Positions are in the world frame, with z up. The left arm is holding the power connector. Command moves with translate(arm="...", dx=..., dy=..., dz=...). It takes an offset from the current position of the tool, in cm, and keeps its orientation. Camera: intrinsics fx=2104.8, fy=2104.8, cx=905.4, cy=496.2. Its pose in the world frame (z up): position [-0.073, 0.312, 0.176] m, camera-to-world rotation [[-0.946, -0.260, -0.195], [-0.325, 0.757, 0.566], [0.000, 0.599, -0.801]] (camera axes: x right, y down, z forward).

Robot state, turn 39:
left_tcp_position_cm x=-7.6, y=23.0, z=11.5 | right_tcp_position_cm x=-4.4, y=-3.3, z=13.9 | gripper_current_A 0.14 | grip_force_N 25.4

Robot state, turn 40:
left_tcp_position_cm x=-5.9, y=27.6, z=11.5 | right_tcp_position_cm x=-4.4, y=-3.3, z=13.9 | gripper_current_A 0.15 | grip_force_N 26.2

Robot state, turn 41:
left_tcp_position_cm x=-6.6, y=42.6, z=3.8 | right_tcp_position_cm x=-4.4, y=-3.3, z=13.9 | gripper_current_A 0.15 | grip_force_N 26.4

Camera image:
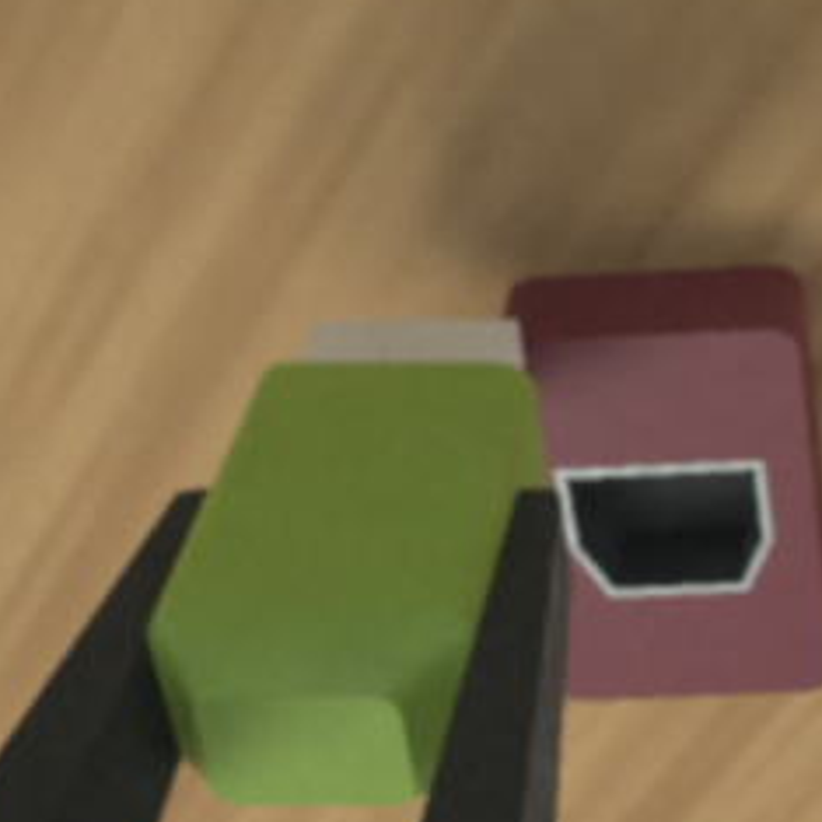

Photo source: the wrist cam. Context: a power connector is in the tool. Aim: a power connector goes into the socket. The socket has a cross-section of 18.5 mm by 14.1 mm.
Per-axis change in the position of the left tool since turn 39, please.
x=1.0, y=19.6, z=-7.7
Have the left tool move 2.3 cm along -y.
translate(arm="left", dx=0.0, dy=-2.3, dz=0.0)
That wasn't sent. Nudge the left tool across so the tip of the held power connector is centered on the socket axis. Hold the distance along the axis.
translate(arm="left", dx=-2.6, dy=1.4, dz=0.0)
